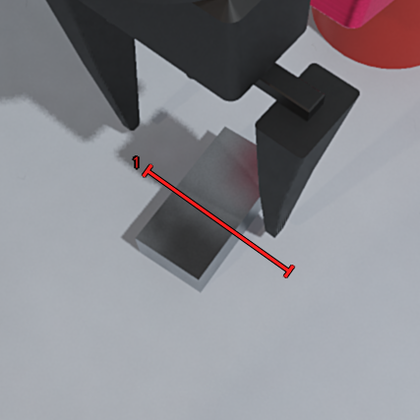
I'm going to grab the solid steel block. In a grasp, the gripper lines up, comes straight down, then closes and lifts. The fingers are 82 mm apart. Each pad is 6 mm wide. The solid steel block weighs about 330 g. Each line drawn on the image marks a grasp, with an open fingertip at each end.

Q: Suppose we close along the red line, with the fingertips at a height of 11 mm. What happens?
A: It's held firmly, and lifts cleanly.
